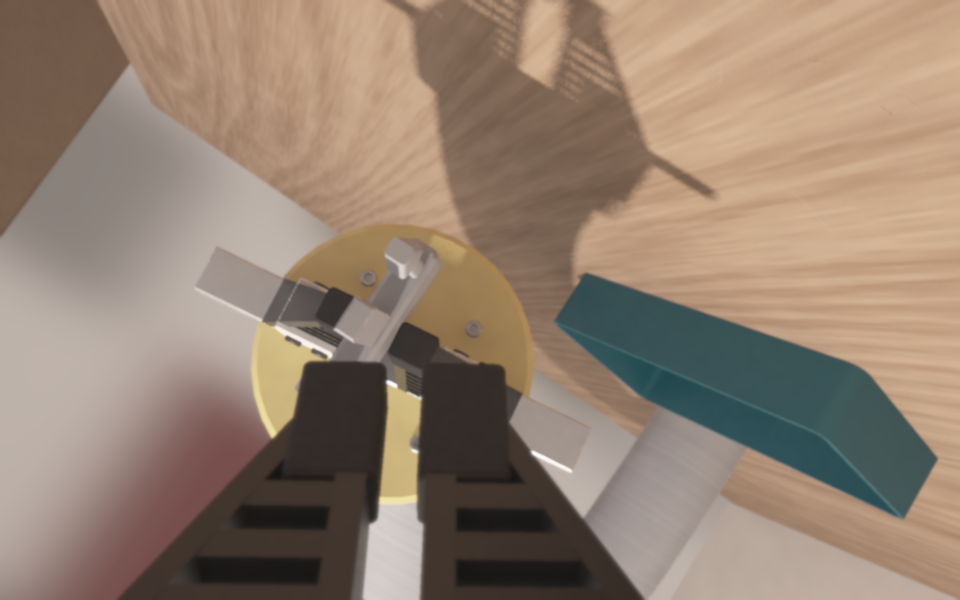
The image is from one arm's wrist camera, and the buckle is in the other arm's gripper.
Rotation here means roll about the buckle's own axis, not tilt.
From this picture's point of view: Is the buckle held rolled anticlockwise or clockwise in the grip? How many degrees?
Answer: 7° clockwise

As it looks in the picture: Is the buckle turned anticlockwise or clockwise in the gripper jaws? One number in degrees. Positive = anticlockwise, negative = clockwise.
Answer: -7
